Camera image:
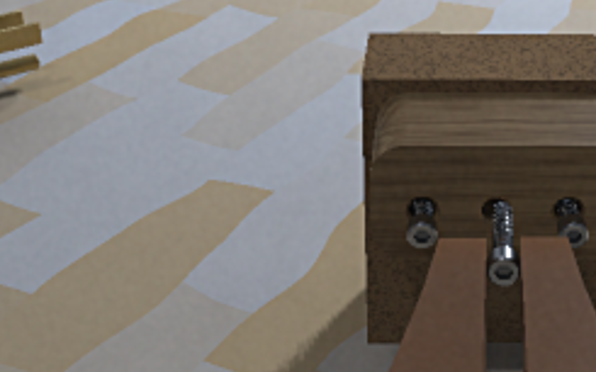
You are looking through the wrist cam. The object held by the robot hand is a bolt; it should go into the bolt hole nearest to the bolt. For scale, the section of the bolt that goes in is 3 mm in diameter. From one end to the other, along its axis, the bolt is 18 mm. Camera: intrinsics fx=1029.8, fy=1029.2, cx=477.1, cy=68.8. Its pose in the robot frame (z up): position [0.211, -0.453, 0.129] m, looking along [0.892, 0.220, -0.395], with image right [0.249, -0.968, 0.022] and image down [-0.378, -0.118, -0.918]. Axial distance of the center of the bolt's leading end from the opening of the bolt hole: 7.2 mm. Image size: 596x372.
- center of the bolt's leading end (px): (502, 209)
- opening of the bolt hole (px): (495, 211)
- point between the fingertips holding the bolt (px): (503, 263)
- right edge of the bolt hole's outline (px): (509, 209)
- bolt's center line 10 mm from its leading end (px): (503, 242)
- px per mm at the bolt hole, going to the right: 6.2
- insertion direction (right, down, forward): [-0.03, -0.40, 0.92]
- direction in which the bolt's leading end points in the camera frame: [0.01, -0.35, 0.94]
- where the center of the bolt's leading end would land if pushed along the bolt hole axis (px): (500, 186)
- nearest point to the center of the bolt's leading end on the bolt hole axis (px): (498, 235)
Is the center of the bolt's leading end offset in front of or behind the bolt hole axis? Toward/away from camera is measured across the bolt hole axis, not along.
in front
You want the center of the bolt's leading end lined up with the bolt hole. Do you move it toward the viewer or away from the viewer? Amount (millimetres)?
4.6 mm away
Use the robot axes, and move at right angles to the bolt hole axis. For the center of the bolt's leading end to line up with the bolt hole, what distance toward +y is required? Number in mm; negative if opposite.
0.5
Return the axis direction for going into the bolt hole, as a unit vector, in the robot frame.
[0.96, 0.28, 0.00]
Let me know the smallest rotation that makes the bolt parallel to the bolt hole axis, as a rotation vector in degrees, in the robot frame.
[1, -3, 3]
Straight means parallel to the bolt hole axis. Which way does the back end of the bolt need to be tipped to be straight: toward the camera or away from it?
The back end needs to be tipped away from the camera.
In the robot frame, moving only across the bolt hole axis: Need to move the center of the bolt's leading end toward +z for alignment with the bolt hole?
no
